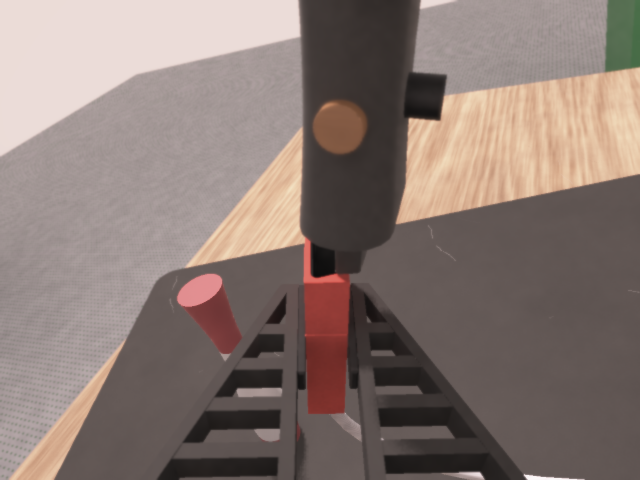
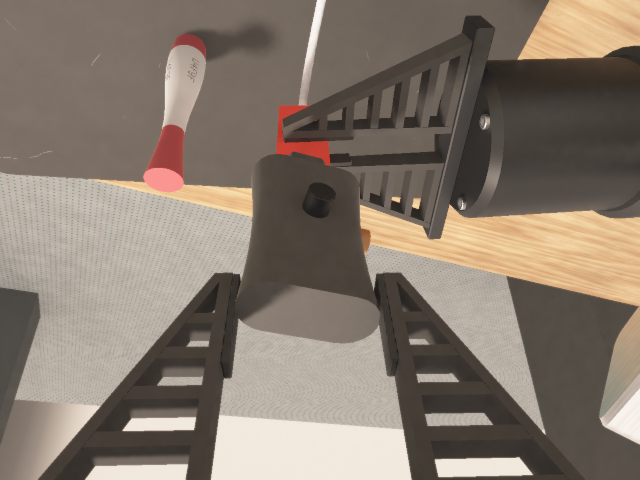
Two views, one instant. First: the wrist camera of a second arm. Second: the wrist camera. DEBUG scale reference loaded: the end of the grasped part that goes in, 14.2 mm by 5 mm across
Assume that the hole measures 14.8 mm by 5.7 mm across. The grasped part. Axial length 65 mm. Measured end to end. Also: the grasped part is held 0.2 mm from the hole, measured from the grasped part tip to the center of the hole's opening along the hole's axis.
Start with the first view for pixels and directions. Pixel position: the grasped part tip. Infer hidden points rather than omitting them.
(353, 256)
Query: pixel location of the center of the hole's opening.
(325, 254)
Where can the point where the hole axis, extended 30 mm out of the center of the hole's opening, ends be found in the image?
(326, 120)
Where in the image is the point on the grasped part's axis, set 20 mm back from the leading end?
(357, 172)
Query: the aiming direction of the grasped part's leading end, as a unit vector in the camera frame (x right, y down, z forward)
[0.00, 0.82, 0.57]
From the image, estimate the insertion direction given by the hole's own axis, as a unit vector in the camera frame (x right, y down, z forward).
[0.00, 0.82, 0.57]
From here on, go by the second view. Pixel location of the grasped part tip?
(305, 160)
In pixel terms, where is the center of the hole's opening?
(302, 175)
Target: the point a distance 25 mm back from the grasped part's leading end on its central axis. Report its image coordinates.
(306, 207)
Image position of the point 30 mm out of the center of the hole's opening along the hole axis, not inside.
(303, 233)
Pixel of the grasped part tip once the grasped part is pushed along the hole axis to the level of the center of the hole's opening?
(305, 160)
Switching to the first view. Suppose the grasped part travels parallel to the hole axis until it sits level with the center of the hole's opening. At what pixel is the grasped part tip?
(353, 257)
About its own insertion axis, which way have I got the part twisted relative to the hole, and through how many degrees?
Clockwise, through 16 degrees.
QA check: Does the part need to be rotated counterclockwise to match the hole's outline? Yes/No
Yes
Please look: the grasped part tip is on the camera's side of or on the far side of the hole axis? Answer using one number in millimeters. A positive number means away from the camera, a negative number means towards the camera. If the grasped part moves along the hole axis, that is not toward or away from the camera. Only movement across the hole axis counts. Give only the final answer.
-0.6
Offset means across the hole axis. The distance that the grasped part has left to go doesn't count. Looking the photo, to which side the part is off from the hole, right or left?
Right
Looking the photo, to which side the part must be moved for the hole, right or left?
Left
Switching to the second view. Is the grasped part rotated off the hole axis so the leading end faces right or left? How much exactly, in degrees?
0°
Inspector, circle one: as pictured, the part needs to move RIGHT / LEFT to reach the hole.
Left
